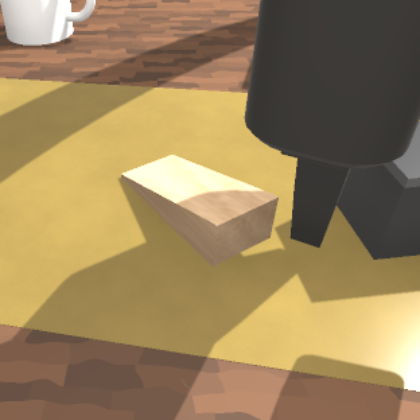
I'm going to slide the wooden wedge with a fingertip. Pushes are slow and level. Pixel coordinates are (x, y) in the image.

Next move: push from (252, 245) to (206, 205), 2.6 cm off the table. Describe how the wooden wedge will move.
It slides, and turns clockwise by about 15° (seen from above).
